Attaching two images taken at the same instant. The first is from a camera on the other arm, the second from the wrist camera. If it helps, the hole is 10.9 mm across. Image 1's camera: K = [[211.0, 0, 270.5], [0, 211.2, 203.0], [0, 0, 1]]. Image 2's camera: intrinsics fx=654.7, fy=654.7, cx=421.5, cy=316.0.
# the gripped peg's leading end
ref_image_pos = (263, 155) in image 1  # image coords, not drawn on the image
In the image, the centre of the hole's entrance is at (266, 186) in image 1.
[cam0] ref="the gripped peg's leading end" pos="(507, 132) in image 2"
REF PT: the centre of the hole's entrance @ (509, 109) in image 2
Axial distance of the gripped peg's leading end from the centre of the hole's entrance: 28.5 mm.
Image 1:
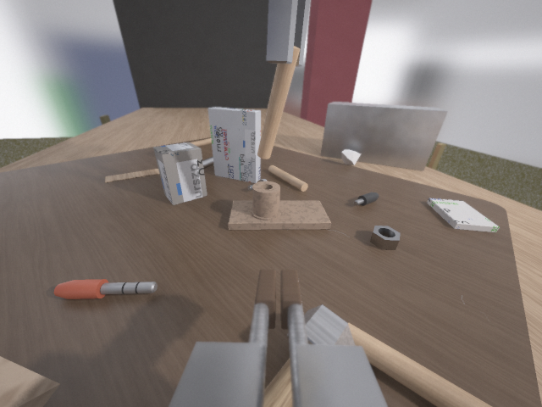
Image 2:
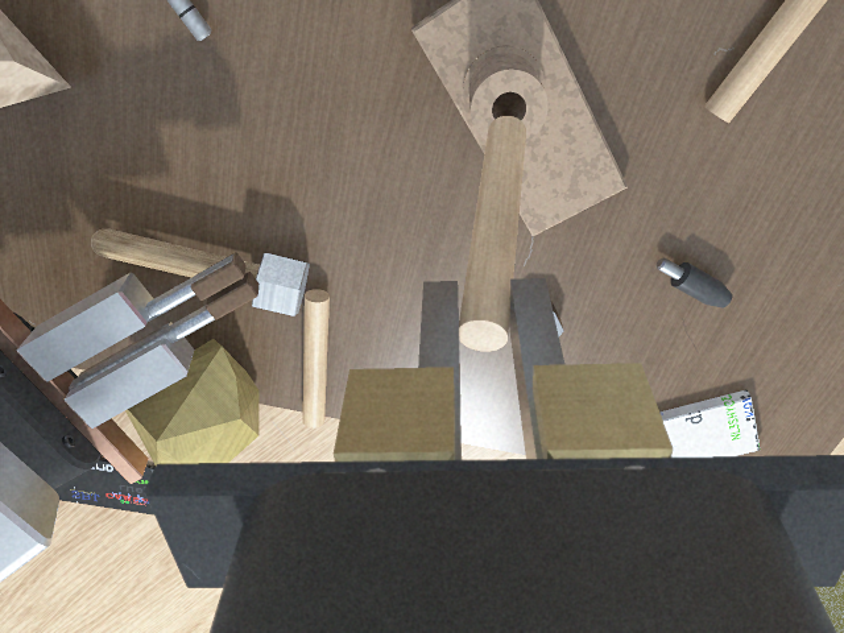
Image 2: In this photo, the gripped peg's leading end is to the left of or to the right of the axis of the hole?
left

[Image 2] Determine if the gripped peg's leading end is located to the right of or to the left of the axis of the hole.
left

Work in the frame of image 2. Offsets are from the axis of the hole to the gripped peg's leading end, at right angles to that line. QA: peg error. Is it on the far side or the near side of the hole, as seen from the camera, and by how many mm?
Near side, 2 mm

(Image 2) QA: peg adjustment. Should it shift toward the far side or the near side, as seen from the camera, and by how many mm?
Far side, 2 mm

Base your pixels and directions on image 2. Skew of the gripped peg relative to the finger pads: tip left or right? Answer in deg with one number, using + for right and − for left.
+8

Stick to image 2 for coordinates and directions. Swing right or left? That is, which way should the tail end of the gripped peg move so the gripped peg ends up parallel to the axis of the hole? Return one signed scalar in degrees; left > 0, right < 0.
-12

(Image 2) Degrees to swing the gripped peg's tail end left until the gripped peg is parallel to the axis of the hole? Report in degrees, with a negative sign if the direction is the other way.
-12

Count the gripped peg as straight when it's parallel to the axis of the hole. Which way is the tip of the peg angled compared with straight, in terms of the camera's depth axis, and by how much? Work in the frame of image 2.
Toward the camera, 15°

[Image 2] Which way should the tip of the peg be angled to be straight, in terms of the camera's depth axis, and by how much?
Away from the camera, 15°

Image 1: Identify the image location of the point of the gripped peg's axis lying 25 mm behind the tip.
(271, 125)

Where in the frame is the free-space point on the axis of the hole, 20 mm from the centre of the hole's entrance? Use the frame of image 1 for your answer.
(267, 164)

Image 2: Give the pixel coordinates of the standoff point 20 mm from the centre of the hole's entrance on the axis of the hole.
(514, 128)

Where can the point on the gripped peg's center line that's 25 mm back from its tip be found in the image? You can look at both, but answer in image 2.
(500, 190)

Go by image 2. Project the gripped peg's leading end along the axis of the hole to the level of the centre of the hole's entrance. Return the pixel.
(500, 104)

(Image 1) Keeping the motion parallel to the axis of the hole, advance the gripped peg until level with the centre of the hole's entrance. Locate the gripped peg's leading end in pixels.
(263, 187)

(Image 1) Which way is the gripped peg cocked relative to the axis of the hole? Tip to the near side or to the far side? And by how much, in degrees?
15° to the far side

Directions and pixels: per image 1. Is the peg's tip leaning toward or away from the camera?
It's leaning away from the camera.
